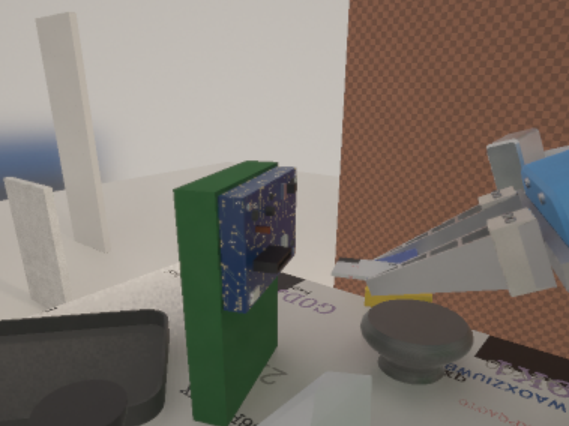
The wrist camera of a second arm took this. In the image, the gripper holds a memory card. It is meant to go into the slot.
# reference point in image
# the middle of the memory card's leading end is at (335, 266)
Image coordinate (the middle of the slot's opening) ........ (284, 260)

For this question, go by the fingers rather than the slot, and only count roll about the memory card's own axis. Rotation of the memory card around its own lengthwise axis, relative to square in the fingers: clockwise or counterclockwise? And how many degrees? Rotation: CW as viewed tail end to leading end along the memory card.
0°
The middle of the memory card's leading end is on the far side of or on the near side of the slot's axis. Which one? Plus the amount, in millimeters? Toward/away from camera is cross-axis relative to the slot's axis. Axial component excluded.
Can't tell exactly from this view: probably between 3.0 mm to the near side and 10.0 mm to the far side. A closer look or another angle would help.
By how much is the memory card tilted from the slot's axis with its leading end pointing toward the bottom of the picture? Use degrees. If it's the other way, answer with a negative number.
0
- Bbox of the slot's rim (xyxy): [278, 251, 291, 269]
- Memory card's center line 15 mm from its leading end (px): (363, 269)
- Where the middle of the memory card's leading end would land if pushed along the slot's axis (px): (284, 260)
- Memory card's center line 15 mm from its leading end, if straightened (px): (363, 269)
